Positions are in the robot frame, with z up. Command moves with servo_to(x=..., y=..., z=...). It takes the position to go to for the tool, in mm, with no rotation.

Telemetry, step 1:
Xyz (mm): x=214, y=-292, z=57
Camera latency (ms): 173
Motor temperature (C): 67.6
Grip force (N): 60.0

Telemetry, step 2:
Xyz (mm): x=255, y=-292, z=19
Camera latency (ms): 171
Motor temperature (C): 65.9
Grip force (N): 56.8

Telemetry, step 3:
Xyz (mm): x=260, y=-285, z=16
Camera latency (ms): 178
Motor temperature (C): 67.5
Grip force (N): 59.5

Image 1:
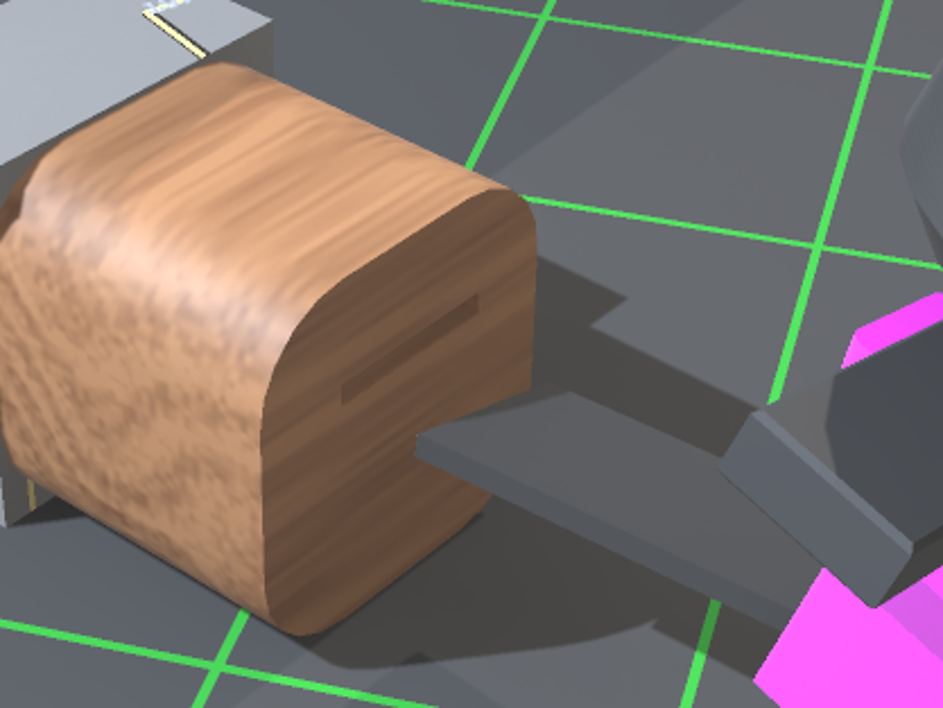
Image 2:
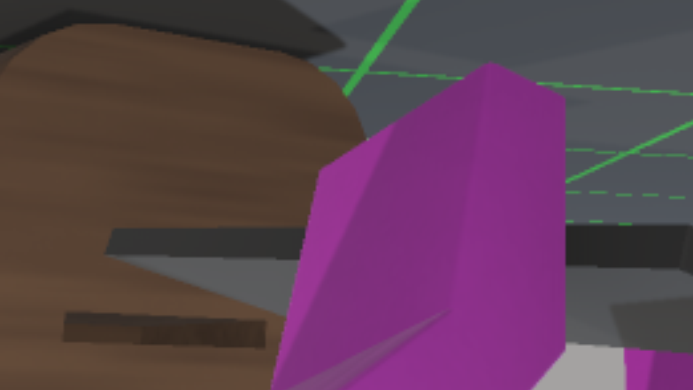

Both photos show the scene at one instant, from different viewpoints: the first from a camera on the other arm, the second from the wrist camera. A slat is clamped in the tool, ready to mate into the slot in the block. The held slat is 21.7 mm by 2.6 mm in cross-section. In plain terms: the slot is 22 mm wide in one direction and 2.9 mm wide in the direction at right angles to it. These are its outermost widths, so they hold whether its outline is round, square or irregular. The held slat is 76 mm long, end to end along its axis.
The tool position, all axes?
x=260, y=-285, z=16
